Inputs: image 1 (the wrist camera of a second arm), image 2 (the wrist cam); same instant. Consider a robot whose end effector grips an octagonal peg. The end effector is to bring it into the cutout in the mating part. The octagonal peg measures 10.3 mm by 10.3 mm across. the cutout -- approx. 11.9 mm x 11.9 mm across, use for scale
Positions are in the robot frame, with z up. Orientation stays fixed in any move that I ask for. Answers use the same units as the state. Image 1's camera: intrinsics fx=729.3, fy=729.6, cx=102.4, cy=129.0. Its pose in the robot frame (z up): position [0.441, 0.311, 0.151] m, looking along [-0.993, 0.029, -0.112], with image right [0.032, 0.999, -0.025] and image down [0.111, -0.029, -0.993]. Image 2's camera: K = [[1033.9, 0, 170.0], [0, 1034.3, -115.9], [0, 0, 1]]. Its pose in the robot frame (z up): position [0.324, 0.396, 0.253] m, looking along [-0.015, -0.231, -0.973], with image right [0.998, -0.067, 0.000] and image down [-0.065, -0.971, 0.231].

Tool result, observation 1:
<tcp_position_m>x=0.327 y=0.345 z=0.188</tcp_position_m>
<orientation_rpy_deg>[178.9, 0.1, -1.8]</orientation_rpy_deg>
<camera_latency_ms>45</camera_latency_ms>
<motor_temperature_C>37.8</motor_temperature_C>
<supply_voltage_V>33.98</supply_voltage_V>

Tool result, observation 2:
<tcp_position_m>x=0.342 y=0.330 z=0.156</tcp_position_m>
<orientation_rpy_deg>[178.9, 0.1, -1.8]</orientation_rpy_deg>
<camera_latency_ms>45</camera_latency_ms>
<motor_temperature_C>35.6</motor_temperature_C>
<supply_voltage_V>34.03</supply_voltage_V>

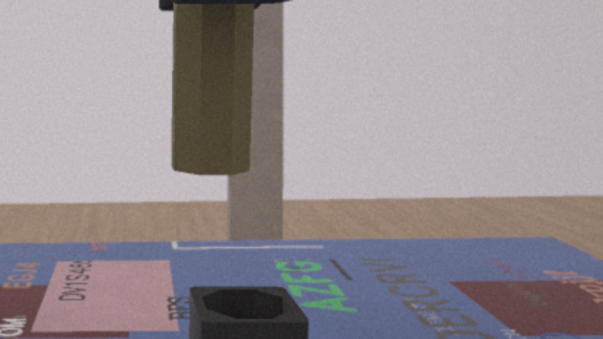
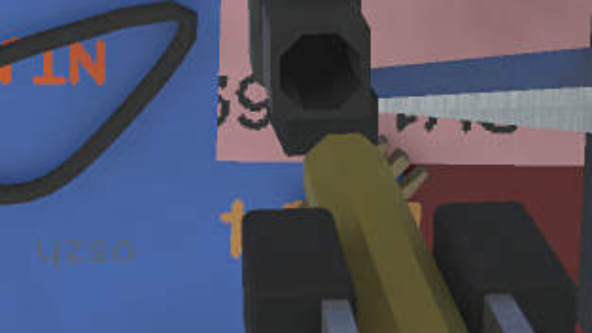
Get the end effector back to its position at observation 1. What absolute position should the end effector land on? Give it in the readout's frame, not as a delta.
x=0.327 y=0.345 z=0.188

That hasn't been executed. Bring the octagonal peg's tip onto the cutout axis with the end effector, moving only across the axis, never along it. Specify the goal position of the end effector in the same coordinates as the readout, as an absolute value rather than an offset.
x=0.342 y=0.336 z=0.156

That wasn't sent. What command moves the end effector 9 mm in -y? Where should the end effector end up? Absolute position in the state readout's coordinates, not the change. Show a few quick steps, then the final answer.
Now at x=0.342 y=0.330 z=0.156
Move by x=0.000 y=-0.009 z=0.000
x: 0.342 + 0.000 = 0.342
y: 0.330 - 0.009 = 0.321
z: 0.156 + 0.000 = 0.156
=> x=0.342 y=0.321 z=0.156

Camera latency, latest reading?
45 ms
